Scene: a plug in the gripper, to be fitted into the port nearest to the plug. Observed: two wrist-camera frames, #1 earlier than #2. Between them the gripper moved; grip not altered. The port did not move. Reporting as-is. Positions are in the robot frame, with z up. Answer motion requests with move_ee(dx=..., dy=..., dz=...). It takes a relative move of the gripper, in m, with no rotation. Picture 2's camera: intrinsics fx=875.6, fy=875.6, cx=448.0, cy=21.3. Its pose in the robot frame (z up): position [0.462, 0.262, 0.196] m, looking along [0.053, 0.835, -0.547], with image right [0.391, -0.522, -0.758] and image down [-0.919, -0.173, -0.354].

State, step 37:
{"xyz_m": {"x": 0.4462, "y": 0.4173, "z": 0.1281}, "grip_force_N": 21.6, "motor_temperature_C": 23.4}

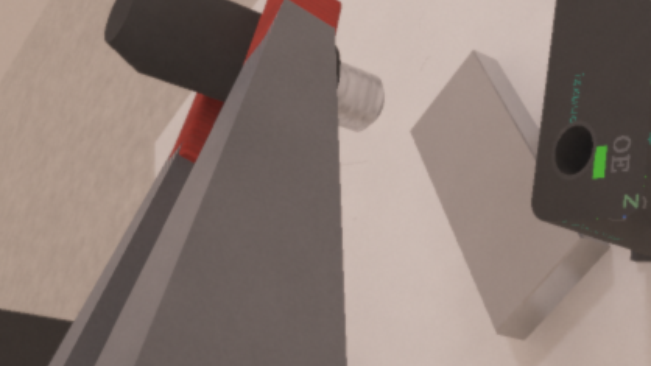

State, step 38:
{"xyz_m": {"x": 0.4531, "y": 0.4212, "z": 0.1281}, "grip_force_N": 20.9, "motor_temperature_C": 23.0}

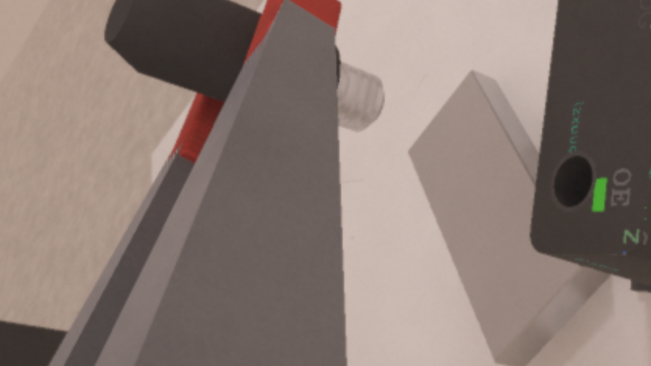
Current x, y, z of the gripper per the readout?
{"x": 0.4531, "y": 0.4212, "z": 0.1281}
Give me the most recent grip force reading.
20.9 N
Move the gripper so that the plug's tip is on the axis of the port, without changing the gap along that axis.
move_ee(dx=0.0000, dy=0.0000, dz=0.0000)
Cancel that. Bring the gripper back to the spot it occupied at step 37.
move_ee(dx=-0.0069, dy=-0.0039, dz=0.0000)
